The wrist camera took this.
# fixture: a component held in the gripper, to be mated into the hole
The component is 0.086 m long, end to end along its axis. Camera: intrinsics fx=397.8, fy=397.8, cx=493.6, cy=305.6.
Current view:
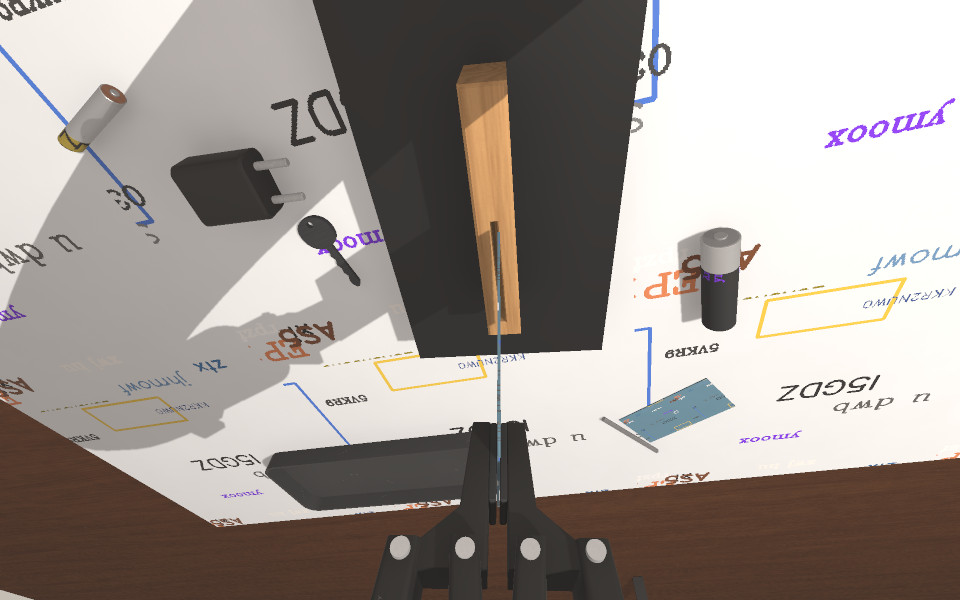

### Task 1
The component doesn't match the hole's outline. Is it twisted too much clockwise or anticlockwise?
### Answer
clockwise
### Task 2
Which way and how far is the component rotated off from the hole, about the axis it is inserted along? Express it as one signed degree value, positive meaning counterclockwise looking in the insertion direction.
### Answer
-4.7°
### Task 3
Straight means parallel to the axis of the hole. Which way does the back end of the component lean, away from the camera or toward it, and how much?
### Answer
Away from the camera, 2.7 degrees.
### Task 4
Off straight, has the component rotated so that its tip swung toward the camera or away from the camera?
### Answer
Toward the camera
